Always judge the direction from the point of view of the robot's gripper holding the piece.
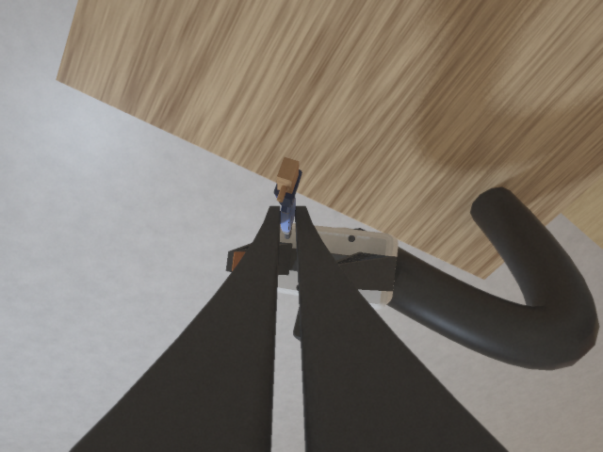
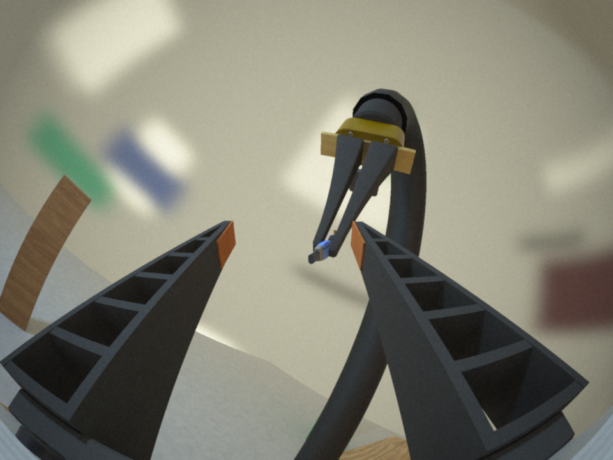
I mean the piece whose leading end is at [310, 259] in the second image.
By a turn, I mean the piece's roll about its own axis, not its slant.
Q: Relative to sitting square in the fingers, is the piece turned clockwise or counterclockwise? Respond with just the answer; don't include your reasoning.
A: Clockwise

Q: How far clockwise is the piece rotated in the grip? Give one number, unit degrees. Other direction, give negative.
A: +18
